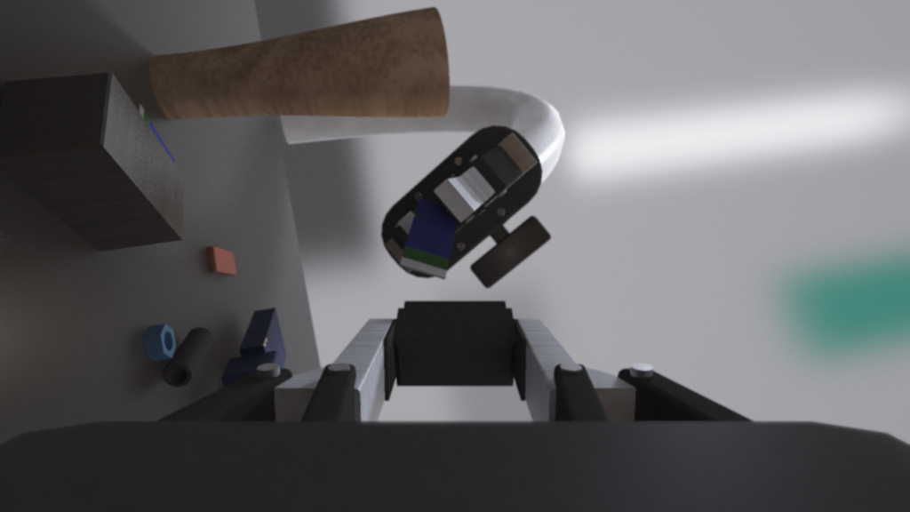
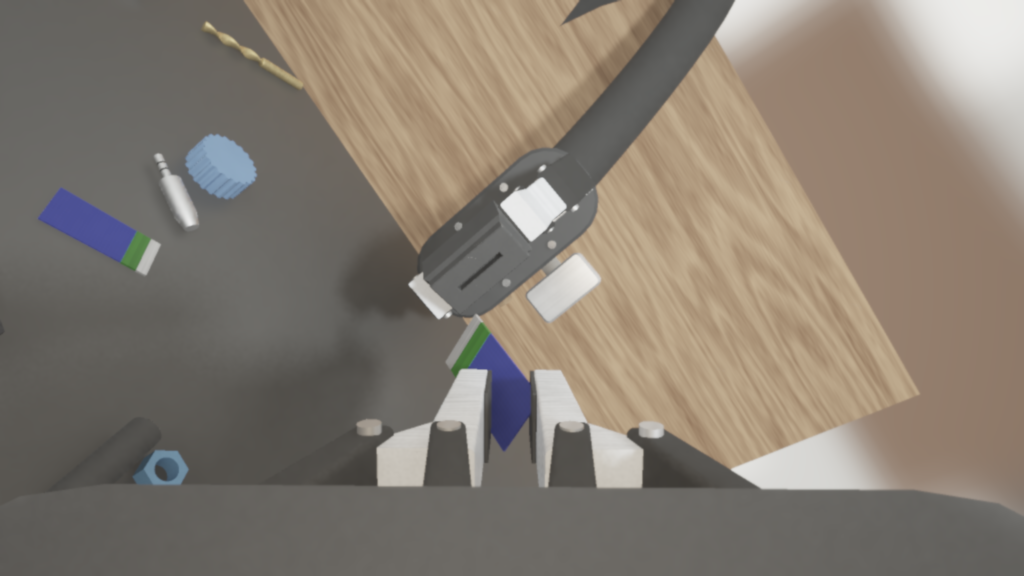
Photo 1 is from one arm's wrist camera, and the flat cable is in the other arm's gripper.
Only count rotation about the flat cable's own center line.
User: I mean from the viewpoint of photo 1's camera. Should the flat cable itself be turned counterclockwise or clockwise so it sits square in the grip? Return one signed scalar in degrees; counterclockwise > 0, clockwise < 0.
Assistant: -35.6

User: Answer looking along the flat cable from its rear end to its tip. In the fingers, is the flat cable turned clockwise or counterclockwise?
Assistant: clockwise

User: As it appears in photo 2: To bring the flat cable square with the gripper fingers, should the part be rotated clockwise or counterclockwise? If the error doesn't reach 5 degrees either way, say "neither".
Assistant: counterclockwise

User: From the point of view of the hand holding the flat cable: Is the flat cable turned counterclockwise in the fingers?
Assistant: no

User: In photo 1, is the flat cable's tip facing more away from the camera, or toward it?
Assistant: toward
